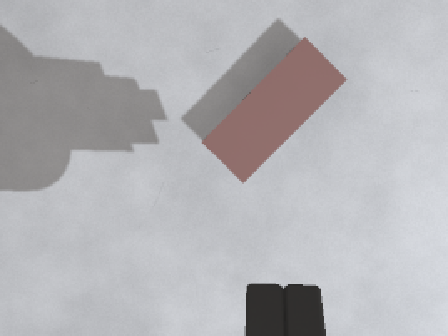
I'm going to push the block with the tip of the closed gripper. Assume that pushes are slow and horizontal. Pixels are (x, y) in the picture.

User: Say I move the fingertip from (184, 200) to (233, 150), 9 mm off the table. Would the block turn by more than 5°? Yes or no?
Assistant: No
